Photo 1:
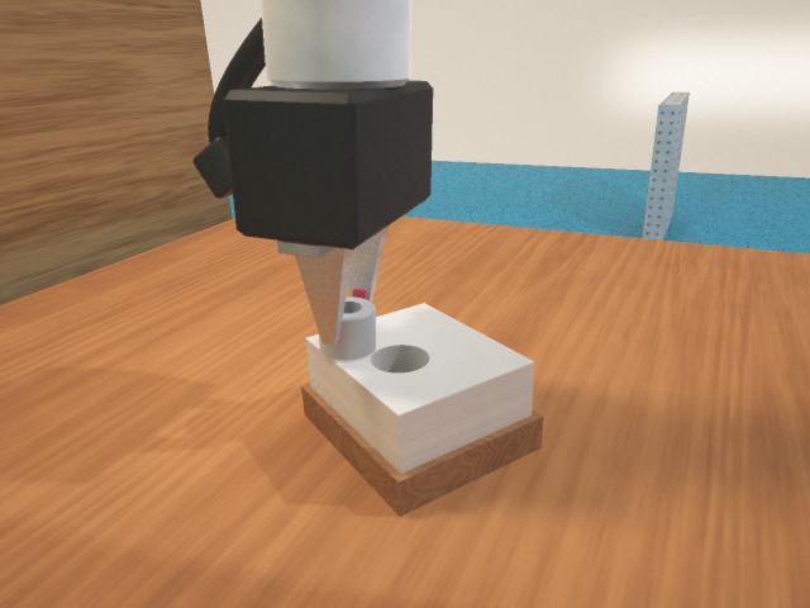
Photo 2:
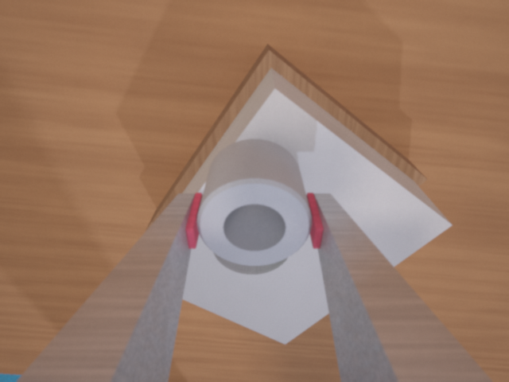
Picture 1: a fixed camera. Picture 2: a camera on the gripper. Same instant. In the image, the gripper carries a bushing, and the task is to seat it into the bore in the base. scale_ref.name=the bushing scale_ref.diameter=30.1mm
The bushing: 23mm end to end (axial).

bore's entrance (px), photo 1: [399, 358]
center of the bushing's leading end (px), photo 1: [347, 346]
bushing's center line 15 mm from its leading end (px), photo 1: [347, 321]
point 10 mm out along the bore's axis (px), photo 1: [399, 340]
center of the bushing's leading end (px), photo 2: [254, 181]
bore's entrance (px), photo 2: [251, 247]
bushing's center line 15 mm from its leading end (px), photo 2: [254, 210]
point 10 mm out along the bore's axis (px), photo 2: [251, 266]
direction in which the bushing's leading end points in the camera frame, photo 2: [0.00, -0.57, 0.82]
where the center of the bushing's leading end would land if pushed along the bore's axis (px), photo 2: [254, 179]
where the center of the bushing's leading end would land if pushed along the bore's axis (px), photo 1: [348, 349]
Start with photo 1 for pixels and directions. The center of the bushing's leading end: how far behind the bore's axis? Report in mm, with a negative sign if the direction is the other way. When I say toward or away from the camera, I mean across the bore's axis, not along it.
13.7
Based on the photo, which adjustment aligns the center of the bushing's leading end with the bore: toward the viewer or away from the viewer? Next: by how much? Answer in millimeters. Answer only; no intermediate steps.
toward, 13.7 mm
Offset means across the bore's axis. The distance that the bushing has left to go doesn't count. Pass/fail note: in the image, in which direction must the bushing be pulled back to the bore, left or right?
Right
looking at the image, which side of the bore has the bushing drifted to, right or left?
left
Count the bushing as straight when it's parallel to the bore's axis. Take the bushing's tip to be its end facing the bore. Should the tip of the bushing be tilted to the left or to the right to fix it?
The tip should be tilted to the right.
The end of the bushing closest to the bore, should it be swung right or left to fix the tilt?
It should be swung right.
